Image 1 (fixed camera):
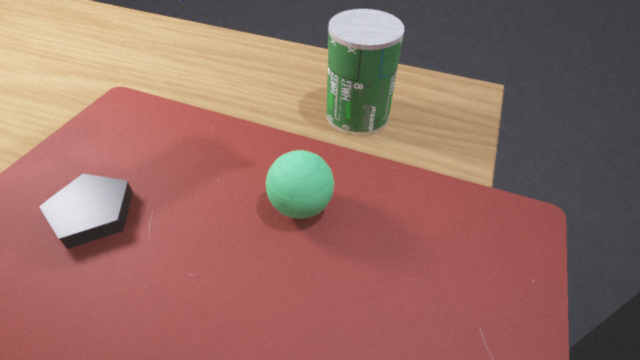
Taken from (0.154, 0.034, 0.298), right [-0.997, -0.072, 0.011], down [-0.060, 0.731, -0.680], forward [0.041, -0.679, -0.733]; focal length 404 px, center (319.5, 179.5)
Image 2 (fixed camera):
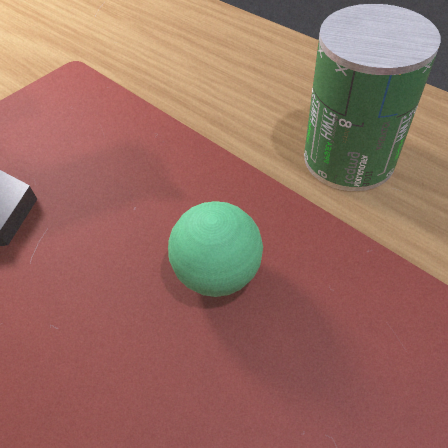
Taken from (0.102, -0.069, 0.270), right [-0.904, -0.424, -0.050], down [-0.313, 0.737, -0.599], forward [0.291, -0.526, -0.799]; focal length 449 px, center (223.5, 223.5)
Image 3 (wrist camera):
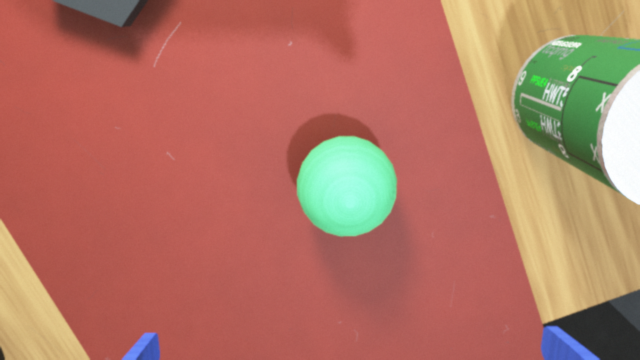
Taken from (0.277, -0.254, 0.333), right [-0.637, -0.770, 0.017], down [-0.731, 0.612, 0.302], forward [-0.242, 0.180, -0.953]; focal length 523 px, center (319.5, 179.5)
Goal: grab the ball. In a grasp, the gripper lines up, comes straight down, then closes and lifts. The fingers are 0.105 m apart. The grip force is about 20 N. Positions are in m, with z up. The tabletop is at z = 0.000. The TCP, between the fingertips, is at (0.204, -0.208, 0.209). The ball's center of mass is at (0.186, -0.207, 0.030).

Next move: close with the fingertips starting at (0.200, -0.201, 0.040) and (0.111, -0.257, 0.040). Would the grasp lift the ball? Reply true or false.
false
